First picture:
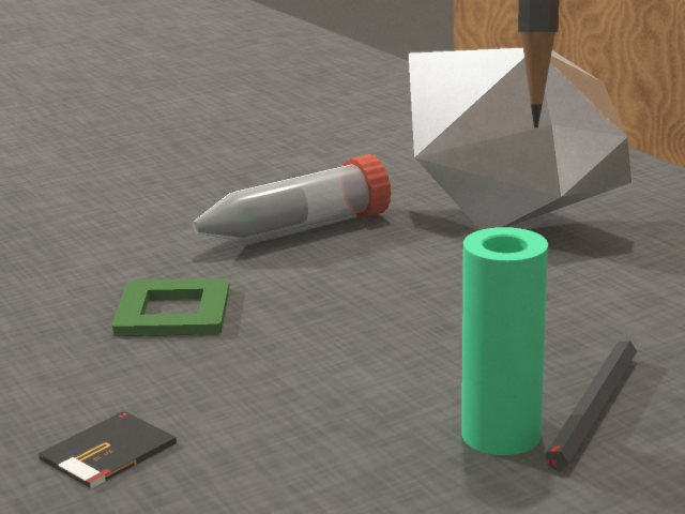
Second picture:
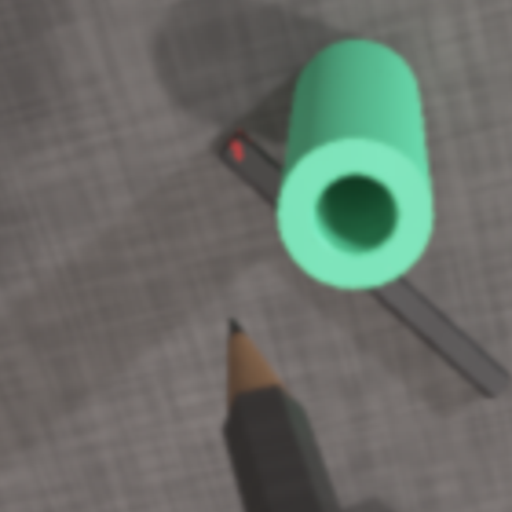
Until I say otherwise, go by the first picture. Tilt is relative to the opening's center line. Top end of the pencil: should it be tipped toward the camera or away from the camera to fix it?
toward

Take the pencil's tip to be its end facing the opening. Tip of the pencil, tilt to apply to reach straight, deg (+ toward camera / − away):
-13.8°

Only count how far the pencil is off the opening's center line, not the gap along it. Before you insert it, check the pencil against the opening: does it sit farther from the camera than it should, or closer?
Closer

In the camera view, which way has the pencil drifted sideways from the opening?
To the right

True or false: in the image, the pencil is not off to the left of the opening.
True
